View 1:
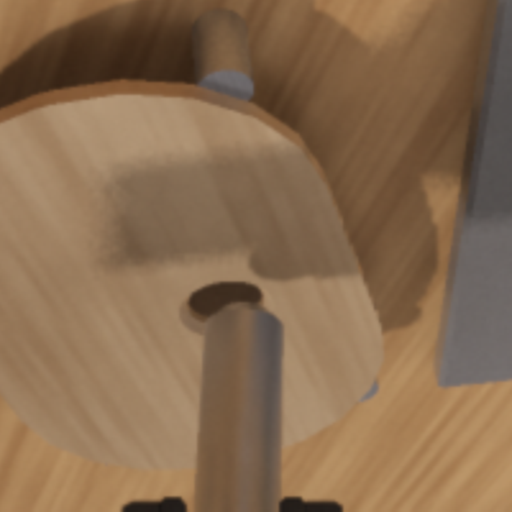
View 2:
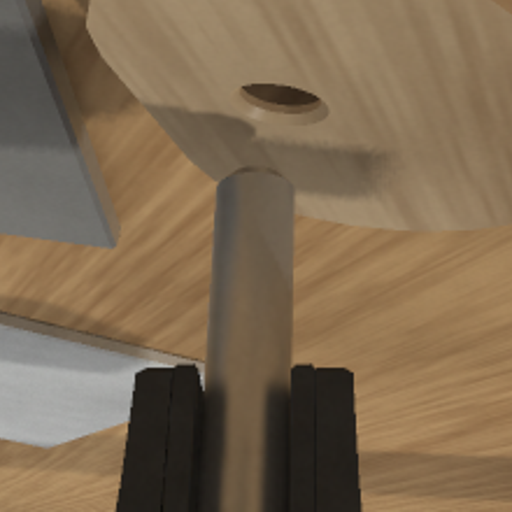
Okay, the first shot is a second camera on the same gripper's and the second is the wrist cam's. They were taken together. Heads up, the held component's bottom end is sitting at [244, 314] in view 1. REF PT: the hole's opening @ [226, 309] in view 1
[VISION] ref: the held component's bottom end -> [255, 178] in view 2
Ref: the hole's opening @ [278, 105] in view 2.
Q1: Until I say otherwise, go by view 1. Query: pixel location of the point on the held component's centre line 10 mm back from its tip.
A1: [240, 421]
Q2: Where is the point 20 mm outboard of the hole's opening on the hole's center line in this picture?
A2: [242, 508]
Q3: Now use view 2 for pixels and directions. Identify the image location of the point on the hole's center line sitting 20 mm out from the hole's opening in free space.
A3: [244, 333]
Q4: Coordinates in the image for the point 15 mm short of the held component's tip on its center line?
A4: [249, 342]
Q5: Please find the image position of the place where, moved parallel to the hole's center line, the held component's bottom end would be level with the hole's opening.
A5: [263, 128]
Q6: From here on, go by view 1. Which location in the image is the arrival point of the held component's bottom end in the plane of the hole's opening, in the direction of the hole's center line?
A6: [240, 270]
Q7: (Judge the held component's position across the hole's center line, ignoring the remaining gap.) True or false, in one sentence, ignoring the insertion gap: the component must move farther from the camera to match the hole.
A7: True, it must move farther from the camera.
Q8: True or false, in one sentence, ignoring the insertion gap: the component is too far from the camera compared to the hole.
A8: False, it is not too far from the camera.
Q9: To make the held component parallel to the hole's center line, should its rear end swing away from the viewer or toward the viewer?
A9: Toward
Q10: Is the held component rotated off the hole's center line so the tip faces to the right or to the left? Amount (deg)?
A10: 7 degrees right
